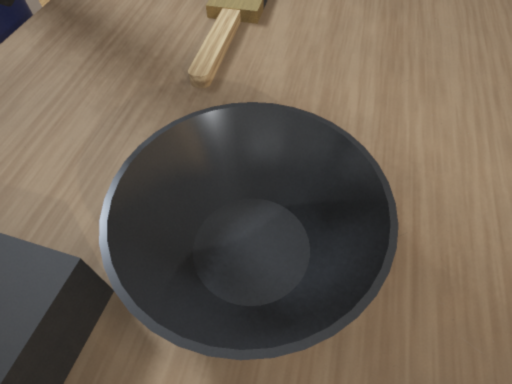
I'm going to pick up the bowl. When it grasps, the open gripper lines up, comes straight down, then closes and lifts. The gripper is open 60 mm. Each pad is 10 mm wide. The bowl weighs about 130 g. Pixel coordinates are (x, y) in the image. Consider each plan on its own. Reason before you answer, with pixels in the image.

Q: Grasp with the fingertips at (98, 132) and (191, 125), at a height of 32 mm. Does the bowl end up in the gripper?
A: Way in: clear.
Between the pads: nothing. They close 11 mm to the side of it.
Answer: No.

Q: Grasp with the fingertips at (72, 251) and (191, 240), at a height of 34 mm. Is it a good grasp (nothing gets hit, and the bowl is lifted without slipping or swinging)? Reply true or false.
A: Way in: a finger hits the plastic block at (56, 250).
Answer: false
